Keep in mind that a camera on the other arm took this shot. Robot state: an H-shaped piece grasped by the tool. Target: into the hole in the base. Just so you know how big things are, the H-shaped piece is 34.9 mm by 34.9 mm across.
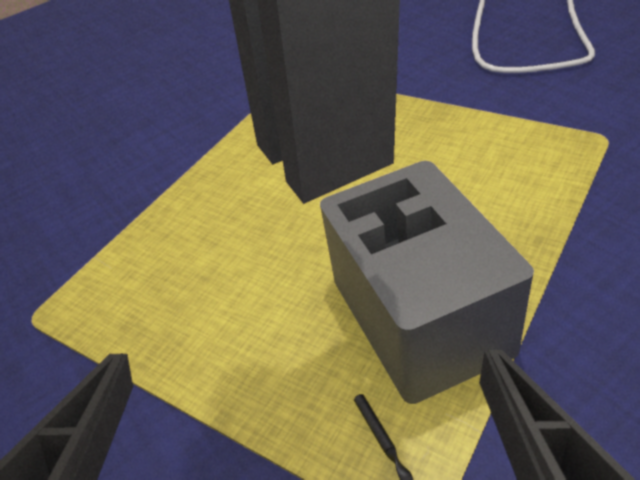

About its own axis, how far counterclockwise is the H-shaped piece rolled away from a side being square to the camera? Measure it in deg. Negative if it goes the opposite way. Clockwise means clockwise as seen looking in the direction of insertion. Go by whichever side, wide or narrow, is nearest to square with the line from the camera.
26
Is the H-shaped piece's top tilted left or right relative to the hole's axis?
right
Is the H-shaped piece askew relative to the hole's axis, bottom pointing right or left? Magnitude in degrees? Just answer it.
left, 4°
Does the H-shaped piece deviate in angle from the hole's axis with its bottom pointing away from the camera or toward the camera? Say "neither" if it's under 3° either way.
away
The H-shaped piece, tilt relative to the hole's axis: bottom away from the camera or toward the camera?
away
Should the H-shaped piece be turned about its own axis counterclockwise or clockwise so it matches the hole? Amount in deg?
clockwise, 7°
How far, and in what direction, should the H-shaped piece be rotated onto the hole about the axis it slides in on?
7 degrees clockwise
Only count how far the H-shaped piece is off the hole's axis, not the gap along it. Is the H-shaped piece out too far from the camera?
No
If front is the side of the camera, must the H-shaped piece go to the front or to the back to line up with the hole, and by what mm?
To the back, 24.2 mm.
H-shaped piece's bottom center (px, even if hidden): (323, 156)
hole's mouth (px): (390, 214)
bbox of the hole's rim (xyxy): [337, 180, 446, 251]
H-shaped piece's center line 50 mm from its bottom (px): (312, 23)
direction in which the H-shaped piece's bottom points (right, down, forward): [0.06, 0.65, 0.76]
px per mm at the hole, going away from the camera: 1.6
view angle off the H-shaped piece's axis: 49°
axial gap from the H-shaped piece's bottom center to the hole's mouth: 53.5 mm
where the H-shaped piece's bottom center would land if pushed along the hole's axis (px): (341, 260)
